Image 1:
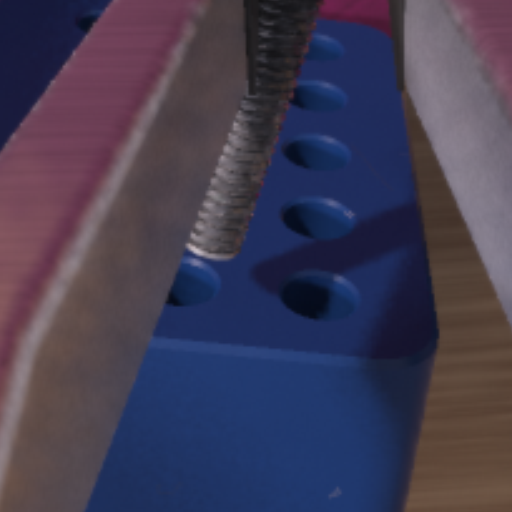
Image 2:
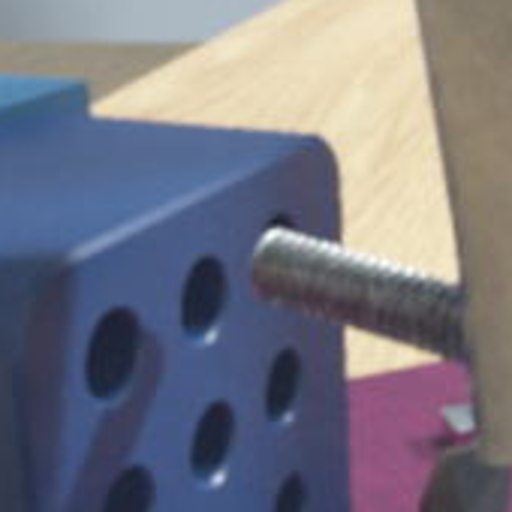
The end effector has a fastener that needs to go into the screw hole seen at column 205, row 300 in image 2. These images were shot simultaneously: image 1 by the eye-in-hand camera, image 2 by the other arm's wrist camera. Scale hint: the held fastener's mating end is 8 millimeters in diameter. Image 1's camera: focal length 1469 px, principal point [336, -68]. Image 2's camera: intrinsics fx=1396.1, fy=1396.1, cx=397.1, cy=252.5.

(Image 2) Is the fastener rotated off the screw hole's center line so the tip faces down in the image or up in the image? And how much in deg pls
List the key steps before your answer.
Tip at [269, 264]
20 mm back along its center line: [427, 313]
If it were straight, that would be at [443, 285]
The difference has a component of 29.8 px down in the image
At about 9.89 px/mm, that's 29.8 / 9.89 = 3.0 mm
Its back end leans asin(3.0 / 20) = 9° that way, so its tip points up in the image
So: up, 9 degrees

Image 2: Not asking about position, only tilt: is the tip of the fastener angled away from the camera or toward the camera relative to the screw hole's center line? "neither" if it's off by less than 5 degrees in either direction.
away

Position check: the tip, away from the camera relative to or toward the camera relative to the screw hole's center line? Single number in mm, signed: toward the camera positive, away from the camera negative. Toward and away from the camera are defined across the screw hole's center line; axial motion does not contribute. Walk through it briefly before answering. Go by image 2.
Image 2: tip at [269, 264], screw hole at [205, 300]
Image 1: tip at [208, 243], screw hole at [178, 280]
Let g be the gap along the axis, d the offset away from image 2's camera, and s the offset downward in image 2
s ≈ -4.9 mm
In image 2 it looks 6.2 mm out along the axis: 0.87 g + 0.49 d + 0.01 s = 6.2
In image 1 it looks 3.1 mm across the axis (right is positive): -0.93 d + 0.38 s = 3.1
Solving: g = 10.2 mm, d = -5.3 mm
So: 5.3
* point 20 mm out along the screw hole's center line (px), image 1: [195, 142]
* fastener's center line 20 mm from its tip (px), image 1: [257, 96]
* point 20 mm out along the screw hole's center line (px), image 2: [366, 322]
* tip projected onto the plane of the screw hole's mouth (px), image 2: [187, 254]
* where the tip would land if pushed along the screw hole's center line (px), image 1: [200, 314]
